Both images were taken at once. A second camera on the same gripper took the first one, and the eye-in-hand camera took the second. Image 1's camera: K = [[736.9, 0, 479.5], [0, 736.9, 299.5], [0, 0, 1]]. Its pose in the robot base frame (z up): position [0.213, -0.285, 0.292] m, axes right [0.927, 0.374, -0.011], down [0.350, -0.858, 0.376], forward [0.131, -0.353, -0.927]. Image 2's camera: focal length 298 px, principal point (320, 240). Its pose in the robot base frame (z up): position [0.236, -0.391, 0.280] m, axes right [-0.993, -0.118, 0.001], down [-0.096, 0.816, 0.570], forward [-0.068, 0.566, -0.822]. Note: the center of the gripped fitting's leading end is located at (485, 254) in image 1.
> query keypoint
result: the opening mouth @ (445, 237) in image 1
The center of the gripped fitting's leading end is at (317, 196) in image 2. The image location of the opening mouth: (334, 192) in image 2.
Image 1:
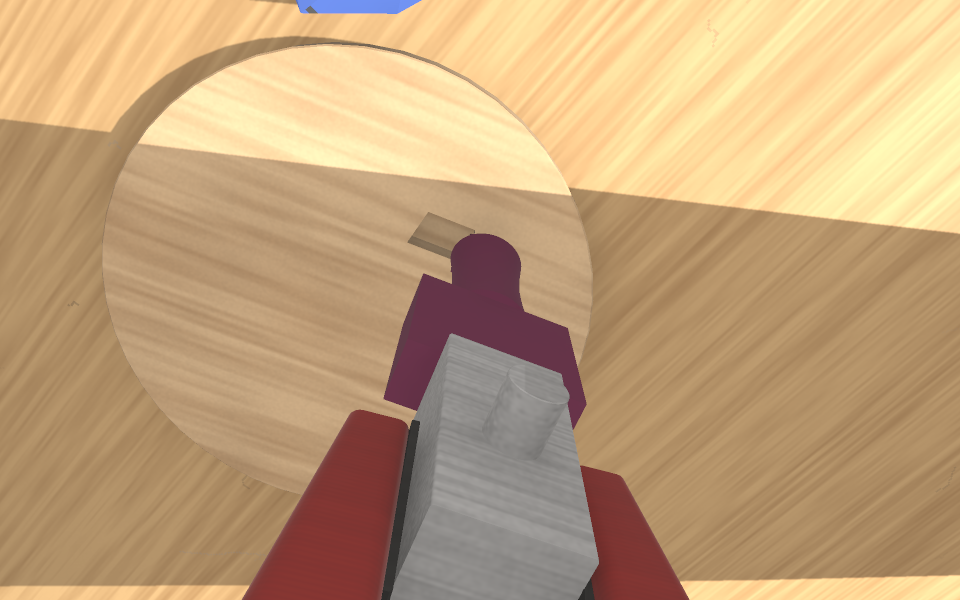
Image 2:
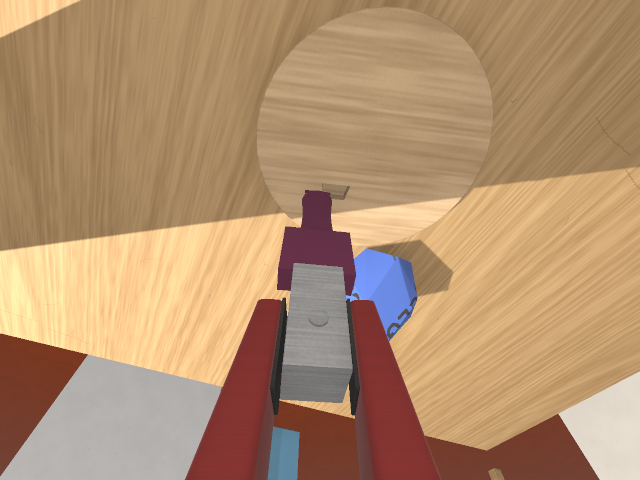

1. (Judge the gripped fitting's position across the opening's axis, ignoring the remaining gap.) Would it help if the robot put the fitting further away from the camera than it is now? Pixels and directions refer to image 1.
No
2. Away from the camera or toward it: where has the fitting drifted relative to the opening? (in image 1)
Away from it
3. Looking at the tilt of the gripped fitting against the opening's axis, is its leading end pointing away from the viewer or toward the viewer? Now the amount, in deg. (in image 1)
away, 0.3°
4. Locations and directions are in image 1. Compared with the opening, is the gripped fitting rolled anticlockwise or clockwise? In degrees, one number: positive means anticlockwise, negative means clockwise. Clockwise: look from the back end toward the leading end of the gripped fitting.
0.0
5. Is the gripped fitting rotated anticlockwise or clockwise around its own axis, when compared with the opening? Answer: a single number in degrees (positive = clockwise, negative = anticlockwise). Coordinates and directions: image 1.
0.0
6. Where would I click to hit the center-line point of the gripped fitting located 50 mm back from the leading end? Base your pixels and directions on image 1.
(485, 371)
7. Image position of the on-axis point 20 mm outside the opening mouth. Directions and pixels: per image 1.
(438, 271)
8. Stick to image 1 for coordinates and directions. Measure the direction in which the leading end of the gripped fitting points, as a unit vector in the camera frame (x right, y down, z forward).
[0.01, -0.37, 0.93]
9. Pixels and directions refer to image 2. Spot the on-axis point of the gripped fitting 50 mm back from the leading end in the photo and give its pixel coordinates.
(316, 265)
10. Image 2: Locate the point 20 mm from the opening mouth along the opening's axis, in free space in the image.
(336, 212)
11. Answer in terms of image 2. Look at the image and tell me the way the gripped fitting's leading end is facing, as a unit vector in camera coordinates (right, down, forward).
[0.00, -0.57, 0.82]
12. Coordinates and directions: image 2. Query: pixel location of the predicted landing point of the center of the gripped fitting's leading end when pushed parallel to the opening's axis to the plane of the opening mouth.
(317, 192)
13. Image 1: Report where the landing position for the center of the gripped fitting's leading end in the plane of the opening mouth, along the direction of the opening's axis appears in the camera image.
(486, 247)
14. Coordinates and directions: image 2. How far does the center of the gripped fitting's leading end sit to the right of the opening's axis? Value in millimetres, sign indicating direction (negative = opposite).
-8.5
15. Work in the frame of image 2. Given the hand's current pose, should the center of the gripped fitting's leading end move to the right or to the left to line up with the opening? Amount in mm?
right, 8.5 mm
